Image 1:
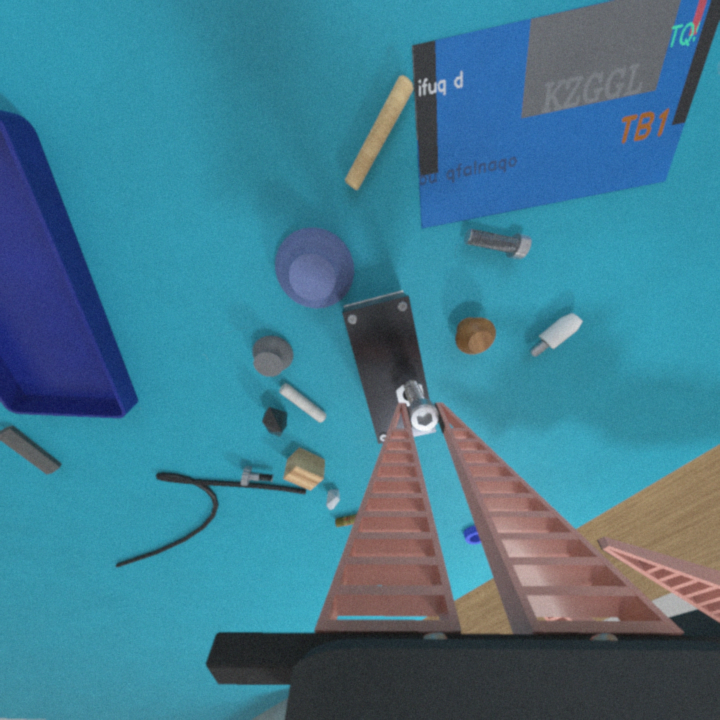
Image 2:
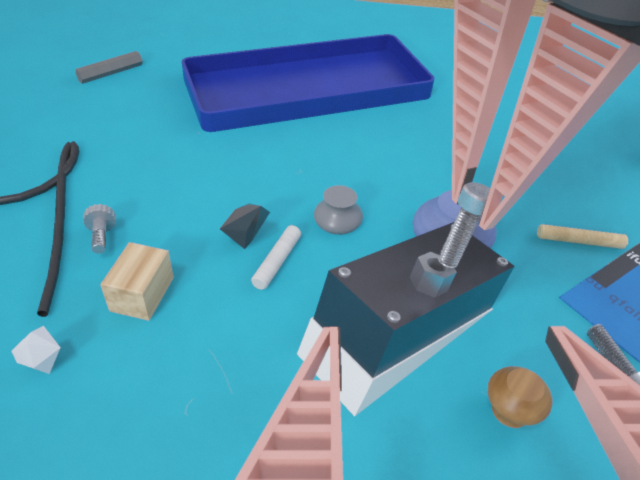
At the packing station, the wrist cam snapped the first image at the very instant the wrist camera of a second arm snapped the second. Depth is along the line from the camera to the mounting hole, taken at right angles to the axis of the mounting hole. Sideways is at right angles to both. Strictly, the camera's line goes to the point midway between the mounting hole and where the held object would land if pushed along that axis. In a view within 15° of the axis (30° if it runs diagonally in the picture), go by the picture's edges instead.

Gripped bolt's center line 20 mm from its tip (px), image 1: [416, 400]
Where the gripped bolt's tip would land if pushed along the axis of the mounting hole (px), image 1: [411, 386]
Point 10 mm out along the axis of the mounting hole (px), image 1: [412, 401]
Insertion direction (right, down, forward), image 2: [-0.23, 0.79, 0.57]
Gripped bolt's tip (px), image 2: [447, 261]
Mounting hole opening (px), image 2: [437, 264]
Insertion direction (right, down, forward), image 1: [0.01, -0.31, 0.95]
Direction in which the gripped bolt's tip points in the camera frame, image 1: [0.01, -0.31, 0.95]
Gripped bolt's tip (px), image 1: [411, 386]
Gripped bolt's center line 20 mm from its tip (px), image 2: [462, 229]
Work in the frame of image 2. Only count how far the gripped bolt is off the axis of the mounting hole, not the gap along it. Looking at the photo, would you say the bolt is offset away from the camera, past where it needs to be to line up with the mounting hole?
Yes
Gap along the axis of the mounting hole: 1.0 mm
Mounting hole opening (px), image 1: [410, 394]
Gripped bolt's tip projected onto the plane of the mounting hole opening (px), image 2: [446, 263]
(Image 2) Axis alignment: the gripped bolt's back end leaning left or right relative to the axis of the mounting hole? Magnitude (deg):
0.0 deg
